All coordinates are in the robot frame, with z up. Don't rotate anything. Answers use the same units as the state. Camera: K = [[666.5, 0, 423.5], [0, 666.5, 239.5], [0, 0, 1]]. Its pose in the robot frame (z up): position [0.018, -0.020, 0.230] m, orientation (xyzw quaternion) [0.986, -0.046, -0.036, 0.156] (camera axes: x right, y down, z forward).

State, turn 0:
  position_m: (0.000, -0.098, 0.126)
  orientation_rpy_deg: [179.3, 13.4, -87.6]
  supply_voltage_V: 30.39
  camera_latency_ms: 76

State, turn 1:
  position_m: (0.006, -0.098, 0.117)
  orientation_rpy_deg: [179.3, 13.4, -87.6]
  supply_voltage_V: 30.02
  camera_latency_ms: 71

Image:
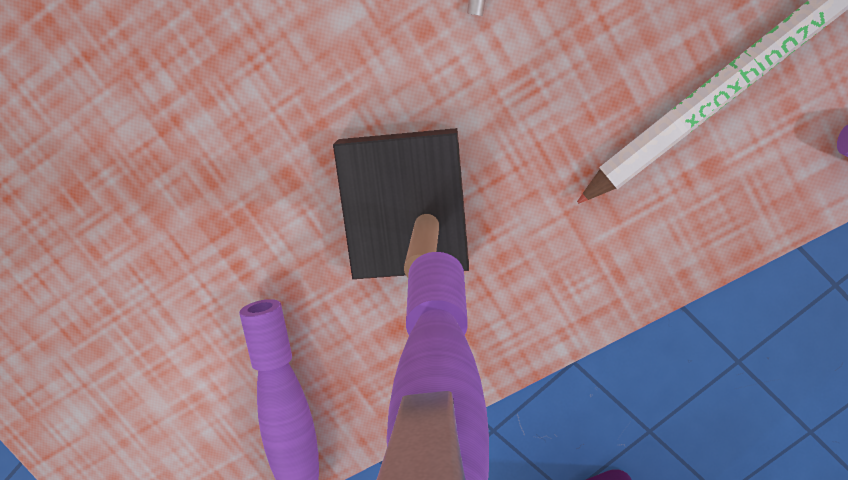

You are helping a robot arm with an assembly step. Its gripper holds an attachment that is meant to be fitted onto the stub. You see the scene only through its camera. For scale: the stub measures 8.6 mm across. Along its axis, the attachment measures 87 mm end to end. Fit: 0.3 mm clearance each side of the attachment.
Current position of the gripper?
(0.006, -0.098, 0.117)
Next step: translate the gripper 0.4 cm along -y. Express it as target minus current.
(0.000, -0.004, 0.000)
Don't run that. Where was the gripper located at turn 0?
(0.000, -0.098, 0.126)
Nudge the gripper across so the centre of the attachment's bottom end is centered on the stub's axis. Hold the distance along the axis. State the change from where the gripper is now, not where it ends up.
(-0.005, 0.000, 0.000)
